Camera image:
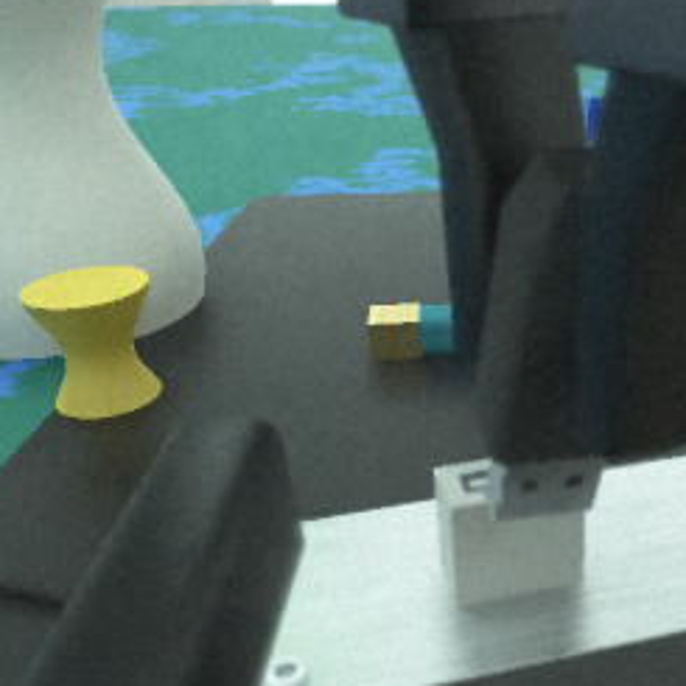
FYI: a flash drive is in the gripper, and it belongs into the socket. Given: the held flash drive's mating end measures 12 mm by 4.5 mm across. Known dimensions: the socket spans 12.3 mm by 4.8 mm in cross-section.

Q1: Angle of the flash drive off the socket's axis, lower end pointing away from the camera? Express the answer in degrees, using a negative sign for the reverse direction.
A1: 15
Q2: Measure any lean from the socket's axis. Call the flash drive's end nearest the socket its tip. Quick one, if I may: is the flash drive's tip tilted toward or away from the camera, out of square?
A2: Away
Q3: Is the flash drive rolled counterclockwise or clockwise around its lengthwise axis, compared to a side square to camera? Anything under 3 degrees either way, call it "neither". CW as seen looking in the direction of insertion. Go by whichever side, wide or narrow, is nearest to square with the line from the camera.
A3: counterclockwise
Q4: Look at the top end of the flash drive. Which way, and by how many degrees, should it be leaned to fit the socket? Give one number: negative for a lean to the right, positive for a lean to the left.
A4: +9°
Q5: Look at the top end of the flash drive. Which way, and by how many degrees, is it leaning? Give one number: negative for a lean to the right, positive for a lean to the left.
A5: -9°
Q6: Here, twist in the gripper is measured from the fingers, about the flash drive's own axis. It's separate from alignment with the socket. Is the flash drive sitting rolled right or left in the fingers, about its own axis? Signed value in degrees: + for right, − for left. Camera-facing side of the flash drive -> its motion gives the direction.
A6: -14
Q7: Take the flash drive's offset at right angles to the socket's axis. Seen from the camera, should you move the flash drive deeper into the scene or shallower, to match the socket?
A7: Deeper
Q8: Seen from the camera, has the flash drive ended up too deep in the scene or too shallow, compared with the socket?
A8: Too shallow
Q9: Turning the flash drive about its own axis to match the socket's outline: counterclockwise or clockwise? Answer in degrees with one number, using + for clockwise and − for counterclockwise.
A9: 0
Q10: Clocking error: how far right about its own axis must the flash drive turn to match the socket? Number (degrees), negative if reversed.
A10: 0
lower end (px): (538, 502)
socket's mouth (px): (508, 476)
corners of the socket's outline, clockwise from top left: (456, 474), (549, 459), (561, 477), (465, 494)
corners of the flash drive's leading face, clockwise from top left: (483, 493), (580, 482), (593, 511), (492, 523)
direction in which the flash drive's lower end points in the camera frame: [-0.14, 0.75, 0.64]
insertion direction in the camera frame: [0.02, 0.90, 0.43]
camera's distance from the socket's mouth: 12.1 cm
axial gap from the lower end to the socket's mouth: 2.4 mm
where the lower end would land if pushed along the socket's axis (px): (538, 519)
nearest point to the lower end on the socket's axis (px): (508, 459)
